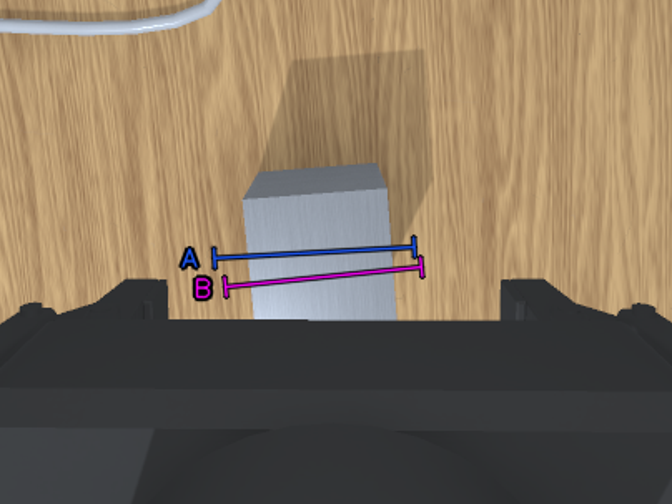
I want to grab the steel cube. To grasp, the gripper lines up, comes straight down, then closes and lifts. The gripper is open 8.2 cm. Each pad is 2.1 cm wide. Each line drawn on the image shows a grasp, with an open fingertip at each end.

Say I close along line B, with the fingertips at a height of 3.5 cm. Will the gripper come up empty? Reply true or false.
false
